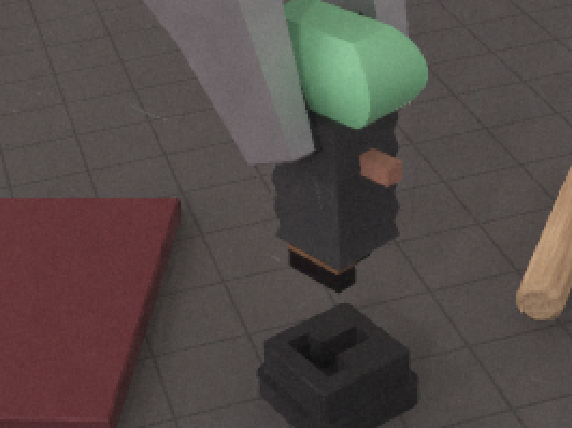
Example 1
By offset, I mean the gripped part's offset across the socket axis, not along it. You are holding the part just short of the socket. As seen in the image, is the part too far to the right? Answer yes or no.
Yes
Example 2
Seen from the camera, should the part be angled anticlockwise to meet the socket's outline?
No
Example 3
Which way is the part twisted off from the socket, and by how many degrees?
Counterclockwise, 8°
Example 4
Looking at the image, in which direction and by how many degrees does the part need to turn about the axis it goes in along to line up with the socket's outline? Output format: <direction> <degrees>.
clockwise 8
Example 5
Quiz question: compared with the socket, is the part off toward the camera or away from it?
Toward it
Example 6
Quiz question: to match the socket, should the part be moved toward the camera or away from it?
Away from it
